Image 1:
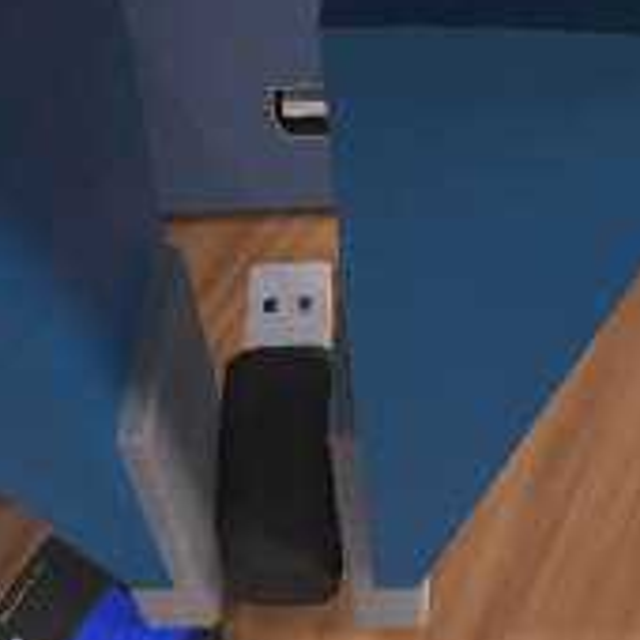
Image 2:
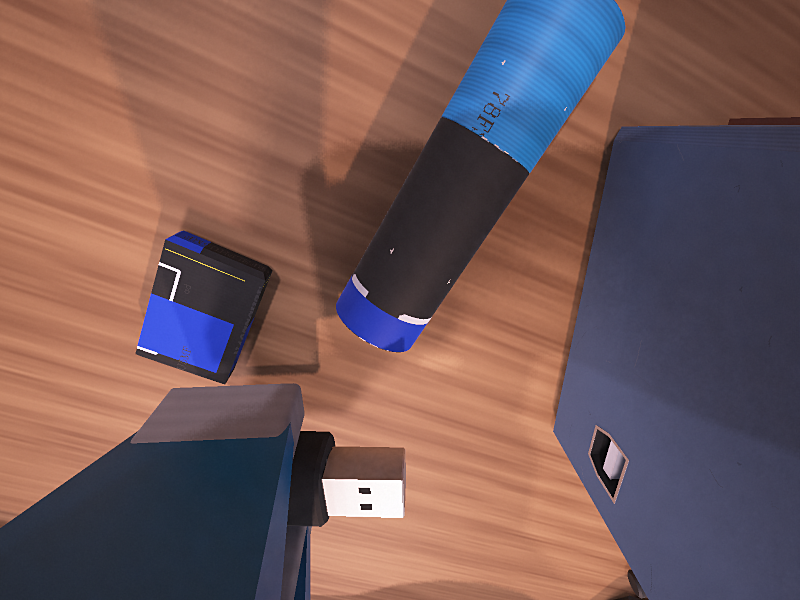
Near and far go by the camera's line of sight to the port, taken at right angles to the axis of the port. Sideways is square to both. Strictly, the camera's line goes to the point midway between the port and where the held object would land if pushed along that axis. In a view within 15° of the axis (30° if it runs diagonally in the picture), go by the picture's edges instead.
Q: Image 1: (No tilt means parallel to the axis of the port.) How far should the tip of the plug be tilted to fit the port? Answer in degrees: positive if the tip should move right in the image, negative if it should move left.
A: +2.3°

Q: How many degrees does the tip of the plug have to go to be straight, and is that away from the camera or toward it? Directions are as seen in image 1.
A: 5.7°, away from the camera

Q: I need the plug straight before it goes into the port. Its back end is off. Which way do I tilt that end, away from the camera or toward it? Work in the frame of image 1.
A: Toward the camera.

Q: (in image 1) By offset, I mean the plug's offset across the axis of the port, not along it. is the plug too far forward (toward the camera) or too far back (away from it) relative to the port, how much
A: too far forward, 1.2 mm
